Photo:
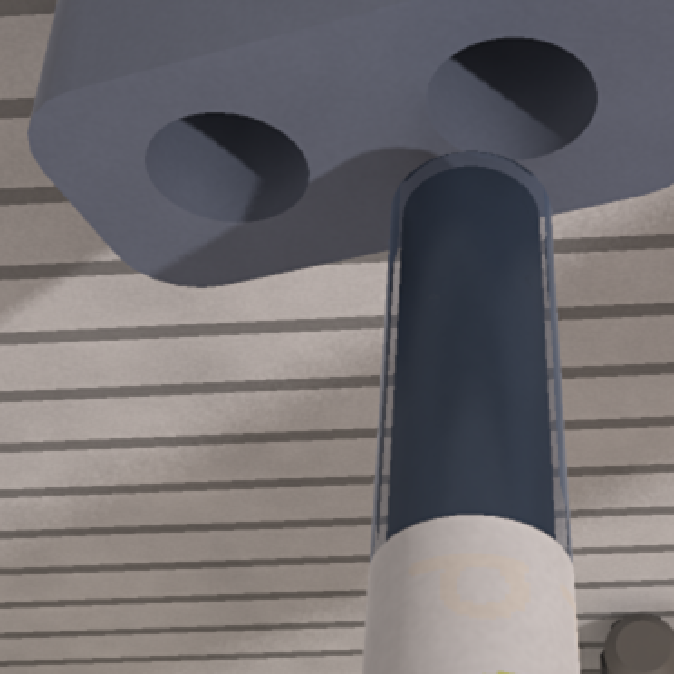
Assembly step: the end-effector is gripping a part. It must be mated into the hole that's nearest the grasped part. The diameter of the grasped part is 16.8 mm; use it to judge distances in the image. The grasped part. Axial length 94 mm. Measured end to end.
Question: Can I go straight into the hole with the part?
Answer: Not yet. Tilt the part's back end 9.9° farther from the camera, pivoting on its tip. Move the part 4.4 mm right and 7.2 mm closer to the camera. Then slide it straight in.

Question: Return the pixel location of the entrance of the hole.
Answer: (511, 102)

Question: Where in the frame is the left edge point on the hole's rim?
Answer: (425, 103)

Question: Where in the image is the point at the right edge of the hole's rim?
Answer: (597, 100)

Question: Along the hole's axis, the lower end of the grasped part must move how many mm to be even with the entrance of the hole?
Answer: 8.3 mm

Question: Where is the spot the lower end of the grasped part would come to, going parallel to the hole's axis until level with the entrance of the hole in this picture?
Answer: (470, 150)

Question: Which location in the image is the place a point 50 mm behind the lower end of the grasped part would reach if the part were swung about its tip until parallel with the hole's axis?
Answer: (473, 659)
